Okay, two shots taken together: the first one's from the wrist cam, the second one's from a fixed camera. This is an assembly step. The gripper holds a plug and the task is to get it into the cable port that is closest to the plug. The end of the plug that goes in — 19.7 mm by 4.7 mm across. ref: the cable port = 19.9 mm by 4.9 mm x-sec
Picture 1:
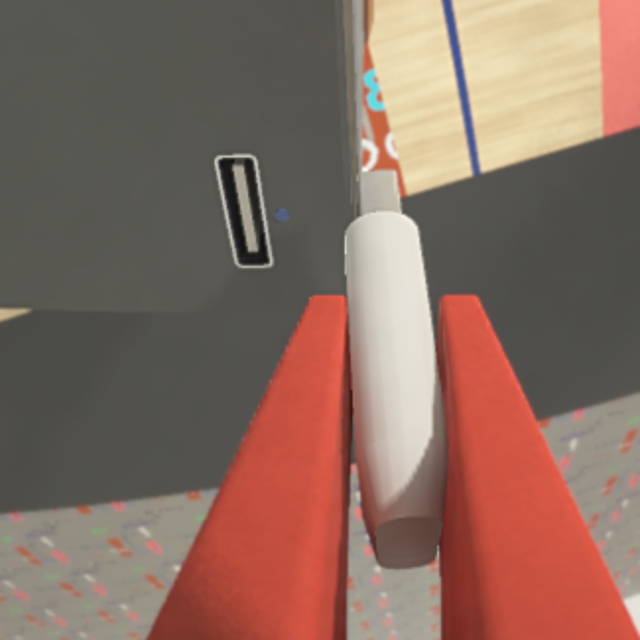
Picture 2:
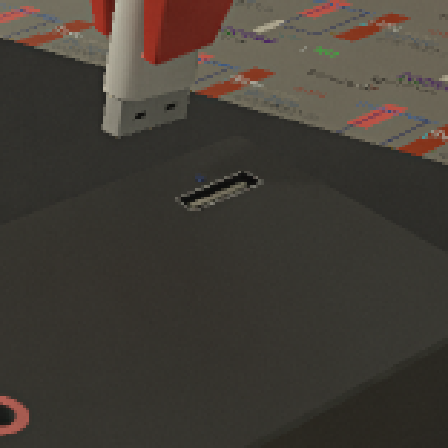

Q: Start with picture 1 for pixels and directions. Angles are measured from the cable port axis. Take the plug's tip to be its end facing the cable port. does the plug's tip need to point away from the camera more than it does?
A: yes
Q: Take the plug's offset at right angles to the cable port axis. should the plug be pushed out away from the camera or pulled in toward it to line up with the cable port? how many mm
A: pushed out away from the camera, 7 mm
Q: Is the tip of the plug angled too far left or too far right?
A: Too far left
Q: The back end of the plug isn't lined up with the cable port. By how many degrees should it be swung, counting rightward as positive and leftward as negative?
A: -3.6°
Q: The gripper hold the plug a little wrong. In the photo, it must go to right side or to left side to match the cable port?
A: Left side
